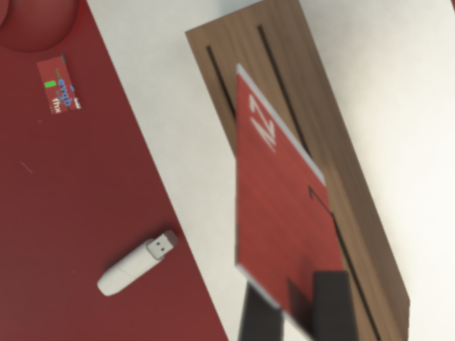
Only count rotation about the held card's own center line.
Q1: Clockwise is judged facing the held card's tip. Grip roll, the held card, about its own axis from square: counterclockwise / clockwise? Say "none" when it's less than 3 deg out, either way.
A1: Clockwise
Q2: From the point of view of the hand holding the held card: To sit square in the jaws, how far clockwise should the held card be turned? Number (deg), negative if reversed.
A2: 31
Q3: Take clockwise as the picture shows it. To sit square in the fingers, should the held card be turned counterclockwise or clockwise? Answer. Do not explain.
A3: Clockwise
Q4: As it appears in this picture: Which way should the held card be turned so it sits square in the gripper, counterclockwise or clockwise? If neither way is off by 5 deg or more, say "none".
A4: Clockwise
